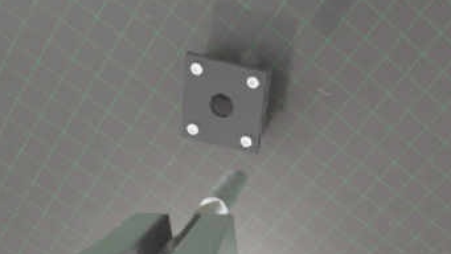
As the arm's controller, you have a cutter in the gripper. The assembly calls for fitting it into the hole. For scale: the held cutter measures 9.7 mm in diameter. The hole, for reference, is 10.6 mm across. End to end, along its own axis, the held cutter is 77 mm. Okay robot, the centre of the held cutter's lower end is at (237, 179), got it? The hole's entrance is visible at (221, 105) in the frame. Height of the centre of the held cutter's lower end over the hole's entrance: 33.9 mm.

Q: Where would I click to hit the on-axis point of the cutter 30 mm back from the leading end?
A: (216, 206)
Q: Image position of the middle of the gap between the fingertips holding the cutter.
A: (186, 239)
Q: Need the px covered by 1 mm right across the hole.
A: 2.2
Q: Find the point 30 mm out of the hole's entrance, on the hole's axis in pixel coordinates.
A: (198, 126)
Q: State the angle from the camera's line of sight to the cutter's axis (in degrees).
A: 24°
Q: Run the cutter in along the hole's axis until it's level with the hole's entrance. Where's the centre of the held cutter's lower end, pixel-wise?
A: (258, 151)
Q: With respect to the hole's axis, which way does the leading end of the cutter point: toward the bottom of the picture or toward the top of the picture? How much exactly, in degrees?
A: Down, 4°
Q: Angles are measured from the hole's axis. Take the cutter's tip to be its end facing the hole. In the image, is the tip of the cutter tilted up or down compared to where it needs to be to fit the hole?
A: down
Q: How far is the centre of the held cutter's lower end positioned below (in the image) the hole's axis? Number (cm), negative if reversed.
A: 2.14
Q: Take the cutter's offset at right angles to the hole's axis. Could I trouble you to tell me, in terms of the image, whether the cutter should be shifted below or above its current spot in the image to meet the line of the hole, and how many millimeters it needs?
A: Above, 21.4 mm
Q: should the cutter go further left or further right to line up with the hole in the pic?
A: further left
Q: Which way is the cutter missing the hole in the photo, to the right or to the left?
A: It's missing it to the right.
